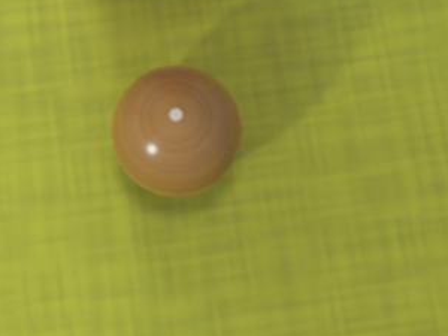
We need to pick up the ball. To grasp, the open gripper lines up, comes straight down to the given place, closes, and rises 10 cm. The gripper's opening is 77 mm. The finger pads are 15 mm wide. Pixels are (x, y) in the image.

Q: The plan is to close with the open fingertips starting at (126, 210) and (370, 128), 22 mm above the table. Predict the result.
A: A finger catches its edge, and pushes it aside.
